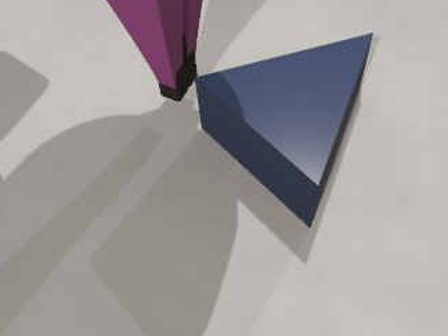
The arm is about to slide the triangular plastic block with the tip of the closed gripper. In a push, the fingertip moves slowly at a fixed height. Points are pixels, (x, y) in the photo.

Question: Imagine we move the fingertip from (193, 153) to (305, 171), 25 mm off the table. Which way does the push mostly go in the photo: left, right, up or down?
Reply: right

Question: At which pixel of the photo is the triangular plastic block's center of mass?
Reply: (294, 119)

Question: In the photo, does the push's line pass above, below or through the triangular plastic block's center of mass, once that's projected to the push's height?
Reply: Below it

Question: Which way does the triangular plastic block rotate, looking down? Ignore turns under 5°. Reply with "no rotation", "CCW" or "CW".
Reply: CCW
